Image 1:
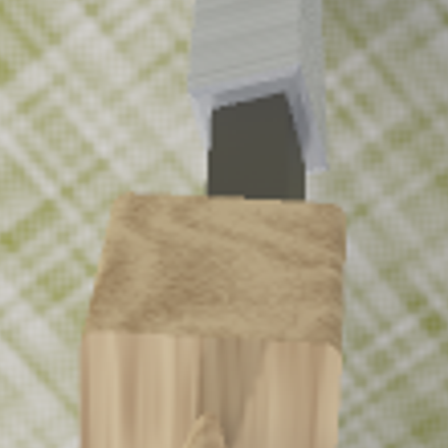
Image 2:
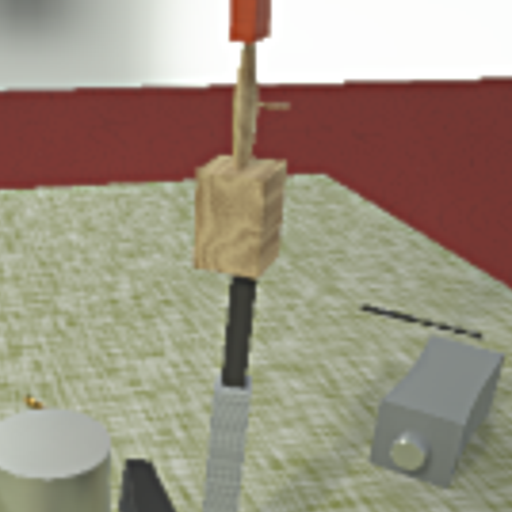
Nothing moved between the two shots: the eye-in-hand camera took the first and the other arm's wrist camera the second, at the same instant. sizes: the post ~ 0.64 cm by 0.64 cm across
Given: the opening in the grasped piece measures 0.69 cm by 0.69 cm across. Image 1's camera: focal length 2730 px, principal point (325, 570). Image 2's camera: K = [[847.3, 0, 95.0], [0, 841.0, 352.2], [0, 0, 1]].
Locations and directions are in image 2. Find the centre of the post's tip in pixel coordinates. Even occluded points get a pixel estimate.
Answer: (244, 275)
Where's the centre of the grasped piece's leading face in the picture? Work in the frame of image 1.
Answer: (226, 303)
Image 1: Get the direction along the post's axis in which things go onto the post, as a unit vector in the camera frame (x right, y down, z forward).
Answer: [-0.02, -0.49, 0.87]
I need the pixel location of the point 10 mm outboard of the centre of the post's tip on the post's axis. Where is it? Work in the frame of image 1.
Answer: (254, 333)
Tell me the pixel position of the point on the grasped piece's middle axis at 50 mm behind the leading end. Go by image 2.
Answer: (249, 50)
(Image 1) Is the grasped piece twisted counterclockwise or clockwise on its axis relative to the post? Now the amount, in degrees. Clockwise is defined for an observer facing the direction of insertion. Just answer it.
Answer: clockwise, 16.9°
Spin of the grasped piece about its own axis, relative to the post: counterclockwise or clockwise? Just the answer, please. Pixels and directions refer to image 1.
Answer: clockwise
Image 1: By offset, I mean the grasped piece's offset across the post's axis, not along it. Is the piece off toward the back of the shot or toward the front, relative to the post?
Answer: Toward the back
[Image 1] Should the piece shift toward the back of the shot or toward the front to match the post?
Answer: Toward the front
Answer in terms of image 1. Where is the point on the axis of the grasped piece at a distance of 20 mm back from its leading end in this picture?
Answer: (210, 427)
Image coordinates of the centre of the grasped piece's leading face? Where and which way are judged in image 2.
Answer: (236, 262)
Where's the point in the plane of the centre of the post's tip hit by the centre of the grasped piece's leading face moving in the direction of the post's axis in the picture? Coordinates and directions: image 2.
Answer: (235, 274)
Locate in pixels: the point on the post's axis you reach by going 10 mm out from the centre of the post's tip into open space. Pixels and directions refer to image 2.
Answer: (248, 237)
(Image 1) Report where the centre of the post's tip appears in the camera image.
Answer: (255, 278)
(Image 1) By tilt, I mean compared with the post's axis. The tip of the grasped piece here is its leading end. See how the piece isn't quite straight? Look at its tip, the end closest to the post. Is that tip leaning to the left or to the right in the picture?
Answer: Right
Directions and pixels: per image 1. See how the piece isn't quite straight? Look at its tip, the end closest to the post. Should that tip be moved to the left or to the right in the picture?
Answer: Left
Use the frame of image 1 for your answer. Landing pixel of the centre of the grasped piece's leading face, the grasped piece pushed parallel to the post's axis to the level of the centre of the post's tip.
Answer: (226, 286)
